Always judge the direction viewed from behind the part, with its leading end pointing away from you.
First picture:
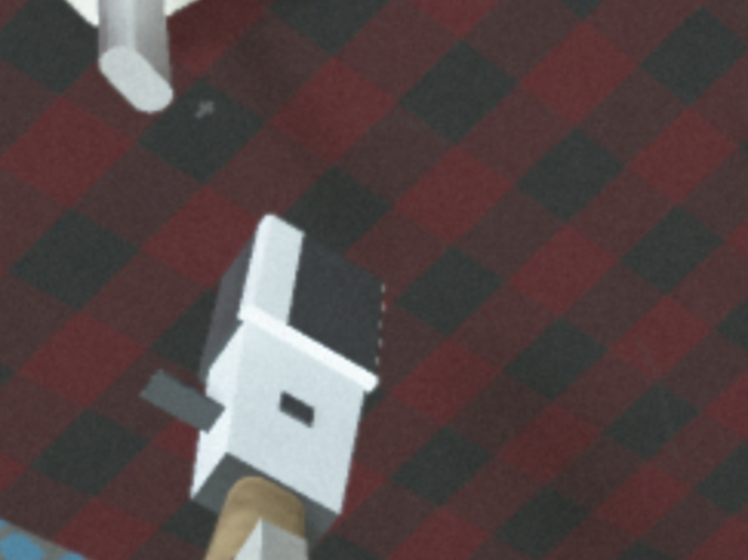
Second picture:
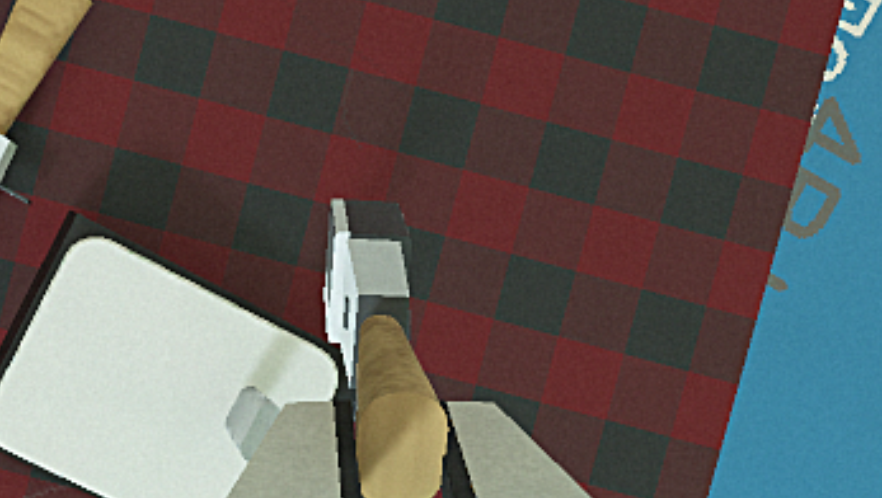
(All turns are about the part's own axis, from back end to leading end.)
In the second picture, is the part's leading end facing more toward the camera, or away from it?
Away
